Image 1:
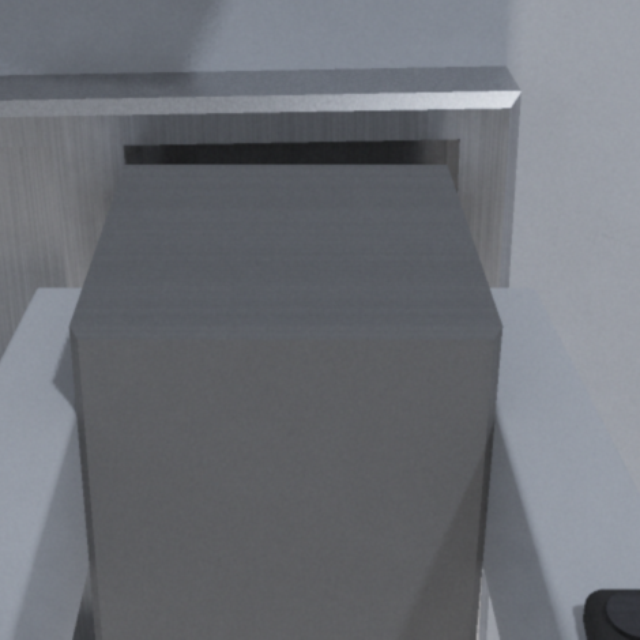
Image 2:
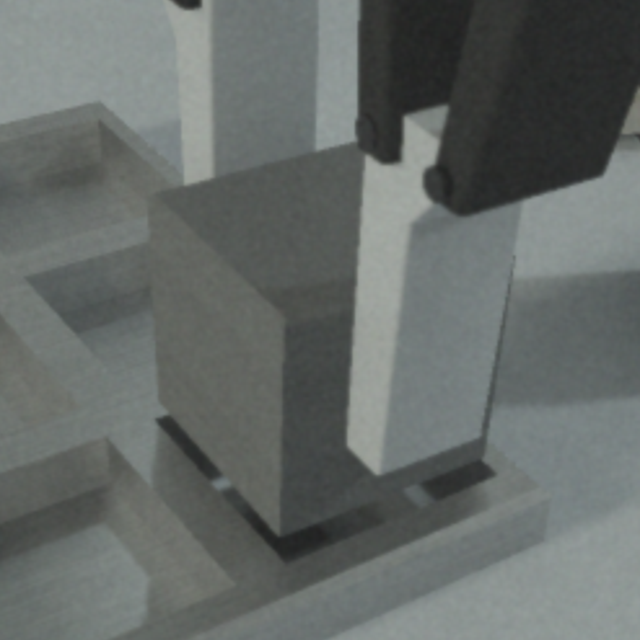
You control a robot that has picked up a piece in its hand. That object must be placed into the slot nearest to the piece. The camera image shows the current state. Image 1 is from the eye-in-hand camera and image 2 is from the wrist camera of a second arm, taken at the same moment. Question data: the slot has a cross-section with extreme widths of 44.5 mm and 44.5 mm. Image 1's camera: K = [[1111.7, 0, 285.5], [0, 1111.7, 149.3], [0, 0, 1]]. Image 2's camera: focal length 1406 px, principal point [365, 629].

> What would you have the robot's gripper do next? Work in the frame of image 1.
Shift the piece 1.2 mm right. Then guide it straight in.
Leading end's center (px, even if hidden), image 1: [285, 301]
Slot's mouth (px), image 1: [294, 290]
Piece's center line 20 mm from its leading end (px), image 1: [285, 385]
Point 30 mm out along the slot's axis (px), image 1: [296, 419]
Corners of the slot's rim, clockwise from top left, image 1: [123, 145], [460, 139], [448, 420], [145, 425]
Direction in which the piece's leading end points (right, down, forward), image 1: [0.00, -0.38, 0.93]
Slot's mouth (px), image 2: [324, 447]
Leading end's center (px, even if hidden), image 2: [319, 433]
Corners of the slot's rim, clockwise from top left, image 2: [153, 419], [356, 348], [499, 475], [286, 564]
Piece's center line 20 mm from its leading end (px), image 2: [323, 338]
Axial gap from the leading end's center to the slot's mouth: 2.5 mm
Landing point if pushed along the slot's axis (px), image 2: [318, 444]
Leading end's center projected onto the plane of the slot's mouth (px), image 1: [285, 293]
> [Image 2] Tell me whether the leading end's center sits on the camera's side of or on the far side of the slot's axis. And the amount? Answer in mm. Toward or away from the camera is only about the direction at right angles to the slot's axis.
0.7 mm to the far side
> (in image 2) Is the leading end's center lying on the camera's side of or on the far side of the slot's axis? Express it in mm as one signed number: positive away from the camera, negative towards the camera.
0.7
